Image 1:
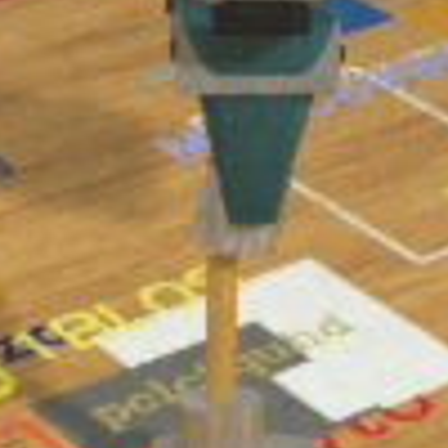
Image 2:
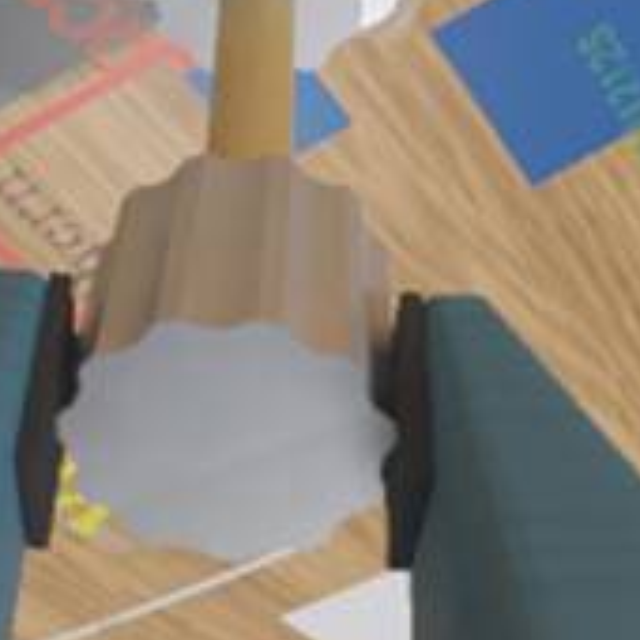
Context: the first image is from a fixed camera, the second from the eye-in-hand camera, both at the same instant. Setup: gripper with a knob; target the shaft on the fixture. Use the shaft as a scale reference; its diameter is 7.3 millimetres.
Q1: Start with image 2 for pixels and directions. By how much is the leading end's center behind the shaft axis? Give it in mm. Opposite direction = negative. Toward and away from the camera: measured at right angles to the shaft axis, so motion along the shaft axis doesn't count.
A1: -2.5
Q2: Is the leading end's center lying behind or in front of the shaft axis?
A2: In front
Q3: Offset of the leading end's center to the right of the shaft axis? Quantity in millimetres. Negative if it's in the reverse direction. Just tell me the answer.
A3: 0.1
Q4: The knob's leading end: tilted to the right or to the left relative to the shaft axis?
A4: Right
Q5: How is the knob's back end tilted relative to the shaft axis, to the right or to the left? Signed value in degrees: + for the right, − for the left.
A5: -1.6
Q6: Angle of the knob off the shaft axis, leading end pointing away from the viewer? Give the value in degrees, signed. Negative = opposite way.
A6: 10.5
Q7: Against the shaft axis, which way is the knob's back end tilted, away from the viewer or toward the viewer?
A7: Toward
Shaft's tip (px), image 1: (222, 257)
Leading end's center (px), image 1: (232, 244)
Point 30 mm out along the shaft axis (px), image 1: (223, 134)
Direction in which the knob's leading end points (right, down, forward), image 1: [-0.20, 0.97, 0.10]
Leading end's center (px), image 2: (244, 273)
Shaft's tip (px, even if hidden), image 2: (242, 265)
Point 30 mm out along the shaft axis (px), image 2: (220, 611)
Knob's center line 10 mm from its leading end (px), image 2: (234, 360)
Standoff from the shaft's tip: 3.2 mm
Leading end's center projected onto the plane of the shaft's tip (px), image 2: (245, 242)
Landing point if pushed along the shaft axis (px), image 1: (232, 257)
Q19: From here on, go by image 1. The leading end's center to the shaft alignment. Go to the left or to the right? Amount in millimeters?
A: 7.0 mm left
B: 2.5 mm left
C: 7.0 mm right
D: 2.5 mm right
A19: B
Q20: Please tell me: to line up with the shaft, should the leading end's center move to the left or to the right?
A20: Left
